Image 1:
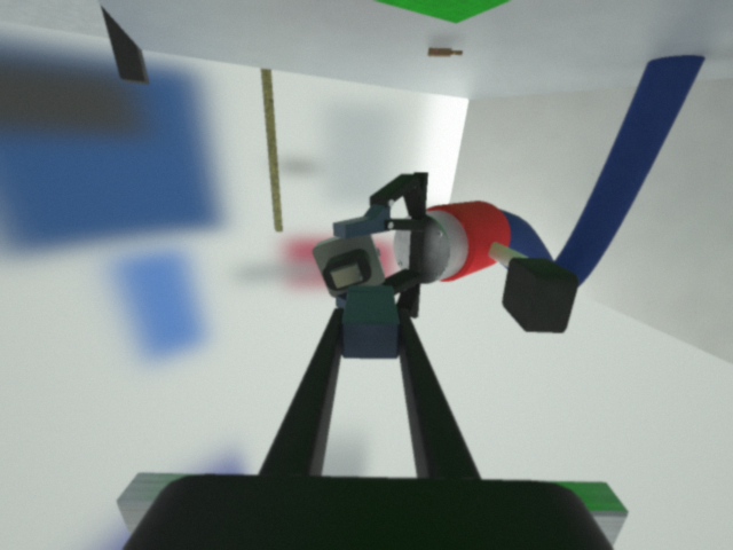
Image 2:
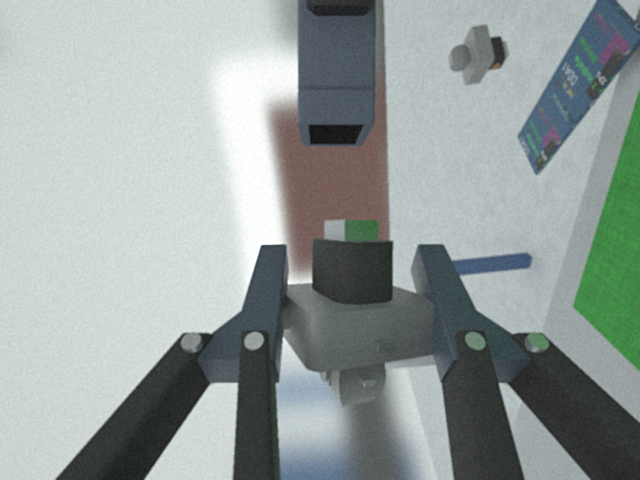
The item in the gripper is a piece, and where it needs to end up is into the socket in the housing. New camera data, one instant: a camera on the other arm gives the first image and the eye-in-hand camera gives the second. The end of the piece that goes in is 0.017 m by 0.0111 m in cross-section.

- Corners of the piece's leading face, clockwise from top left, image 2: (325, 220), (344, 219), (376, 220), (353, 220)
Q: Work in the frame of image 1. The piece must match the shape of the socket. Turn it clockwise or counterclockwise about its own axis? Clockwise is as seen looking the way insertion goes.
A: Counterclockwise
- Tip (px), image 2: (349, 220)
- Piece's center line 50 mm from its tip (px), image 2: (349, 372)
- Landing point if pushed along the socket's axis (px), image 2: (350, 148)
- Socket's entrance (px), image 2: (334, 135)
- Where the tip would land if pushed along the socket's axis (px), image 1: (342, 291)
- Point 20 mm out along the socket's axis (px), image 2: (334, 209)
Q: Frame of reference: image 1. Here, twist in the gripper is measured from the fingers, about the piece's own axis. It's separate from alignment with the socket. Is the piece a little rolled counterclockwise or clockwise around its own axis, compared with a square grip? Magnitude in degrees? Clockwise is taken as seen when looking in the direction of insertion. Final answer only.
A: Clockwise, 19.3 degrees
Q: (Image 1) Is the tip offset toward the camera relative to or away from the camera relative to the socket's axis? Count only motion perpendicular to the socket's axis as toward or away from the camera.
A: Toward
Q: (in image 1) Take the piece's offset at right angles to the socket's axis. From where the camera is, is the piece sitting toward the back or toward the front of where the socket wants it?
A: front
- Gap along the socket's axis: 22.8 mm
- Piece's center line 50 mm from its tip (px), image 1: (351, 255)
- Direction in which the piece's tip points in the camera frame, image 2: [0.00, -1.00, -0.05]
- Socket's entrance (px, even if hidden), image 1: (370, 301)
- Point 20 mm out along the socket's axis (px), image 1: (370, 287)
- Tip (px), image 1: (346, 276)
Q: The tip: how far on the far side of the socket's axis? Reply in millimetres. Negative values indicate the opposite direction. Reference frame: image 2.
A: +15.8
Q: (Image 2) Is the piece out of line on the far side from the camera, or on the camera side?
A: On the far side from the camera, 15.8 mm.
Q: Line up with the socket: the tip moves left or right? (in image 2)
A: Left
